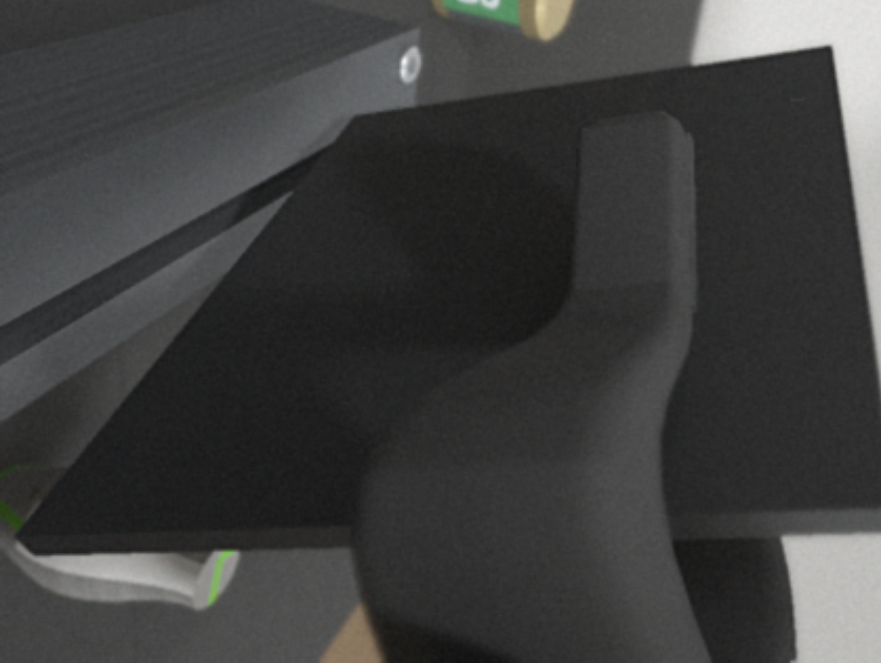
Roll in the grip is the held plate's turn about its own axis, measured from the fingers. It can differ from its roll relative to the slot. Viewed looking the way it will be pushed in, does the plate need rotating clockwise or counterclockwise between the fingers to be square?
counterclockwise
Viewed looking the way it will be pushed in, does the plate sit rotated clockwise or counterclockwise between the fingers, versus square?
clockwise
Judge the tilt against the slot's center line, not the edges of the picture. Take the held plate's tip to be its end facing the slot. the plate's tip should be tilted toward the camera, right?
yes
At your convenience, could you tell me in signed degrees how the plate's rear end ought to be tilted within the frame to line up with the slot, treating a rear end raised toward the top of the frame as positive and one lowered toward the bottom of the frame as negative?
-19°
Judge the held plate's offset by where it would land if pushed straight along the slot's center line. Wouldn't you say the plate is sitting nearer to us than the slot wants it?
Yes
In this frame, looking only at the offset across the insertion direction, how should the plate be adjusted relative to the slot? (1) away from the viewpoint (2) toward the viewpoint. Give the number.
1
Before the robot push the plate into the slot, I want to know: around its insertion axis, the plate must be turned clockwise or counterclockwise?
Clockwise
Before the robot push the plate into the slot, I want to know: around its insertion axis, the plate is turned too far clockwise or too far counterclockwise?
Too far counterclockwise
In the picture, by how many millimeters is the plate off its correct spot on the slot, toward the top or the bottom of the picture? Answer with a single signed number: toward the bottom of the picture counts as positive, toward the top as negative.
+6 mm
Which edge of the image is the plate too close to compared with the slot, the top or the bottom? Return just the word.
bottom
